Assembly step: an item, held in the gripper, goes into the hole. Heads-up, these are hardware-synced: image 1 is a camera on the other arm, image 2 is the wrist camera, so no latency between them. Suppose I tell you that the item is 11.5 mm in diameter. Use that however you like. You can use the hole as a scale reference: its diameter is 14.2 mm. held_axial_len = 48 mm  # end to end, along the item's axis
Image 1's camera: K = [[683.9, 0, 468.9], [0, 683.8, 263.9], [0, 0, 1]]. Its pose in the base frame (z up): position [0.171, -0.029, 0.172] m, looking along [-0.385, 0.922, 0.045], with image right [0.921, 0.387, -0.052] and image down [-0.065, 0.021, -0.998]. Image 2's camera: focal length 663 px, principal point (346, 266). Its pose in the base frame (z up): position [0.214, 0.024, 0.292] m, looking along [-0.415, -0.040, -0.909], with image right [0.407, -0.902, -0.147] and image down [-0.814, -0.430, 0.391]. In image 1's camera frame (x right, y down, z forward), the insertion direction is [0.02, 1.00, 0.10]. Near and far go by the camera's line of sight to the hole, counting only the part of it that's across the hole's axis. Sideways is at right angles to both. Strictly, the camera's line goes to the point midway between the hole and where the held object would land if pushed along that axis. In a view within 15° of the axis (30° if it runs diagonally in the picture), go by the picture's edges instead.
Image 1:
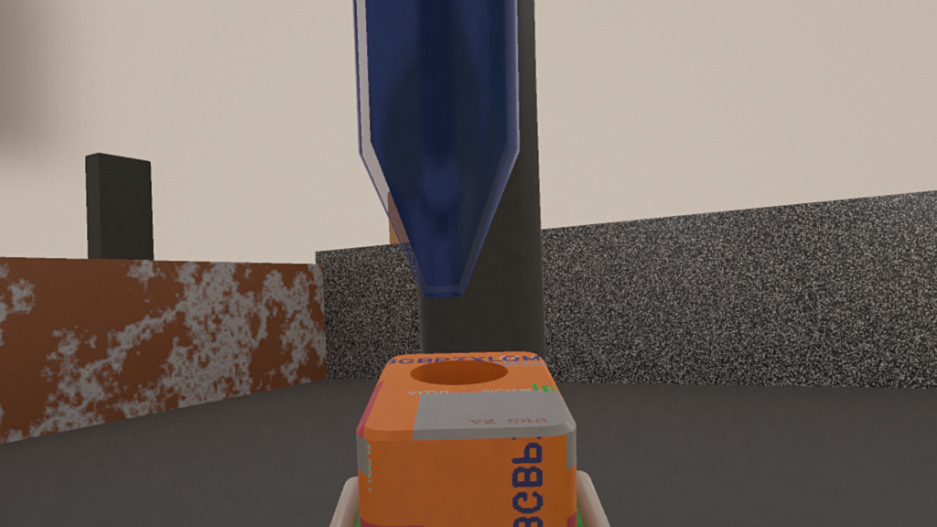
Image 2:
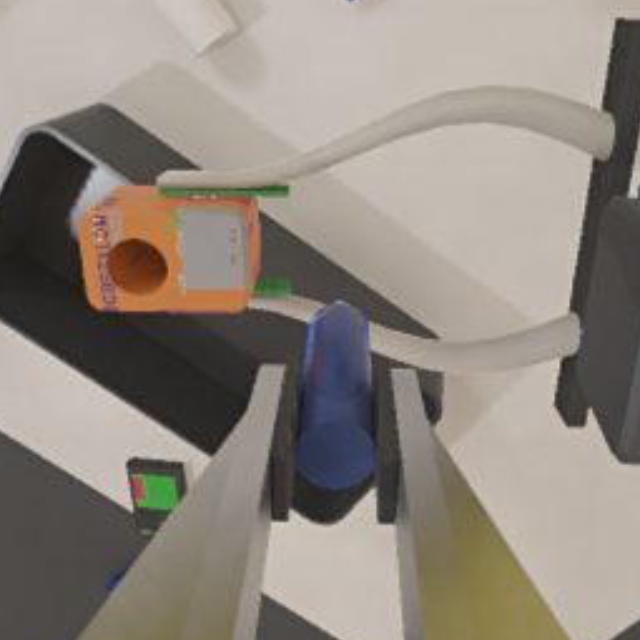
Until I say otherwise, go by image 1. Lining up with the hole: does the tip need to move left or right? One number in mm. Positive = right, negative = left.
+1.3

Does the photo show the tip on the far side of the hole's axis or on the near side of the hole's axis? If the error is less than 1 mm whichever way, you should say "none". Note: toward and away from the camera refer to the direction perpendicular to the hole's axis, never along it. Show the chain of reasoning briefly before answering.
Image 1: tip at (443, 294), hole at (459, 371)
Image 2: tip at (340, 307), hole at (136, 267)
Let g be the gap along the axis, d the offset away from image 1's camera, and s the offset to the right in image 1
s ≈ -1.3 mm
In image 1 it looks 5.6 mm out along the axis: 0.97 g + 0.25 d = 5.6
In image 2 it looks 36.6 mm across the axis (right is positive): -0.76 d - 0.65 s = 36.6
Solving: g = 17.9 mm, d = -47.0 mm
So: Near side
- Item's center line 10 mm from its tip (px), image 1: (439, 156)
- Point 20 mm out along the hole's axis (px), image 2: (107, 304)
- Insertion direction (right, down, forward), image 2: [0.00, -0.37, 0.93]
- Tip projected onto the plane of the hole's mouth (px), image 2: (341, 274)

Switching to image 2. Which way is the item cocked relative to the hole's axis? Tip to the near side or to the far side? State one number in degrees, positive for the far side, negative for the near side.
0
